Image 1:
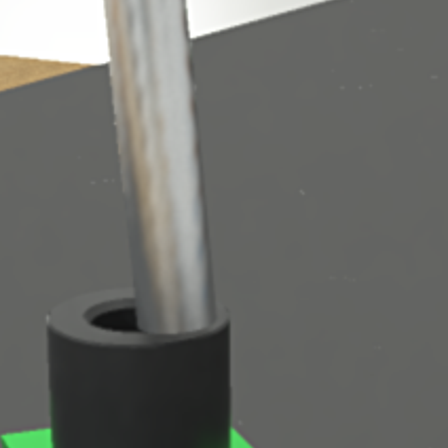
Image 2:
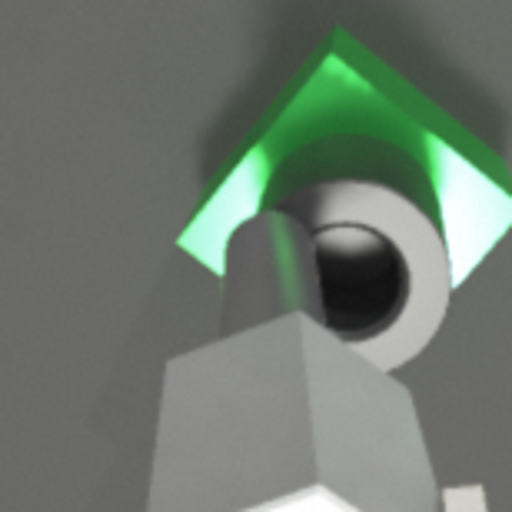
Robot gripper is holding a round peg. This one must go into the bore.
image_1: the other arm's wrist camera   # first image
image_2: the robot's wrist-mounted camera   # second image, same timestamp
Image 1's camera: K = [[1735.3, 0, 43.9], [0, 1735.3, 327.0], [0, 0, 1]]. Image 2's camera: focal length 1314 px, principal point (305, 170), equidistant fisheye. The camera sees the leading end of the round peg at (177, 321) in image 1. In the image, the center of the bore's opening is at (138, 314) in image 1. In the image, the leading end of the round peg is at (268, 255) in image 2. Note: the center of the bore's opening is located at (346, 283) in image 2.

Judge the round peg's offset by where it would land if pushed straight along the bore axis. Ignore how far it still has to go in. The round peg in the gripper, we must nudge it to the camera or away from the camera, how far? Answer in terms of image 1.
Away from the camera, 9.2 mm.
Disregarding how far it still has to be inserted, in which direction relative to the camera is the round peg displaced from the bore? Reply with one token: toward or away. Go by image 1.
toward
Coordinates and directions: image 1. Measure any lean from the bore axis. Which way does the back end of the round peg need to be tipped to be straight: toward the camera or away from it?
The back end needs to be tipped toward the camera.
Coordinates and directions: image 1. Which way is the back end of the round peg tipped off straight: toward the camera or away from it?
The back end is tipped away from the camera.
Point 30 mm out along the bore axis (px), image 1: (133, 123)
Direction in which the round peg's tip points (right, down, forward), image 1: [0.12, 0.95, 0.28]
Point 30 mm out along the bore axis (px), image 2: (340, 378)
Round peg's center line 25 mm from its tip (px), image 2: (272, 326)
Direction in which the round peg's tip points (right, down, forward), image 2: [-0.04, -0.26, 0.97]
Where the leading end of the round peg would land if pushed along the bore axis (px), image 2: (269, 250)
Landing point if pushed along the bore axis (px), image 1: (177, 333)
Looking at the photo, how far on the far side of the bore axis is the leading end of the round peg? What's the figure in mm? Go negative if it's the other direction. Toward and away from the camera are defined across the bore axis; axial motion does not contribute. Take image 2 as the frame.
-3.0
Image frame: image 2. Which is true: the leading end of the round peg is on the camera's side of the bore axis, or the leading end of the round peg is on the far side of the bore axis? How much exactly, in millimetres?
Camera's side, 3.0 mm
